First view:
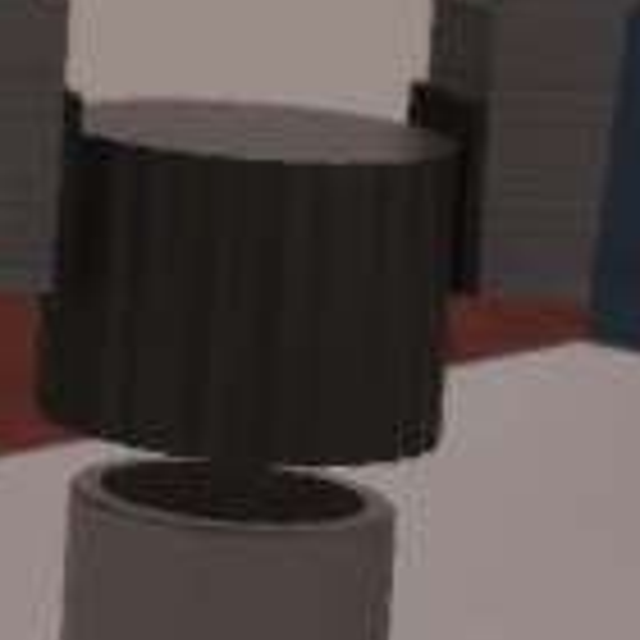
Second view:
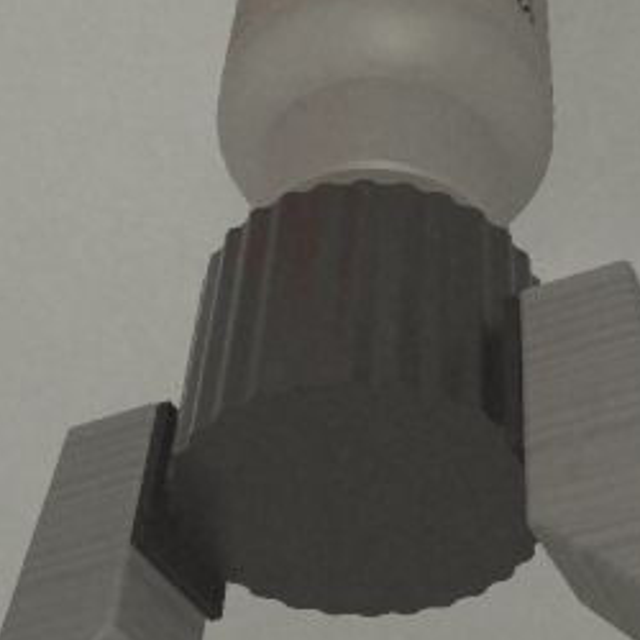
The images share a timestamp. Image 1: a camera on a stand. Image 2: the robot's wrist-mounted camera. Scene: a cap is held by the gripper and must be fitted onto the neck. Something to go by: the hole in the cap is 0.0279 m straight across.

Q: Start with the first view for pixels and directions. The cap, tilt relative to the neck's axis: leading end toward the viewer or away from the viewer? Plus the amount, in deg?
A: 0°
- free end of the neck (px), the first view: [232, 491]
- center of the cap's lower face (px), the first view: [235, 421]
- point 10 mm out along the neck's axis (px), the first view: [238, 369]
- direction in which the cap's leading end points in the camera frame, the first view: [-0.05, 1.00, 0.04]
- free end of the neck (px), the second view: [376, 267]
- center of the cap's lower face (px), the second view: [373, 310]
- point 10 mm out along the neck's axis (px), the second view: [371, 340]
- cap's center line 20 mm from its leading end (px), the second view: [363, 474]
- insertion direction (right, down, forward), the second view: [-0.01, -0.71, 0.70]
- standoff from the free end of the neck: 6 mm
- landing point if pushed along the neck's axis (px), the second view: [376, 268]
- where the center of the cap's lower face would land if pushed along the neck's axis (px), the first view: [231, 492]
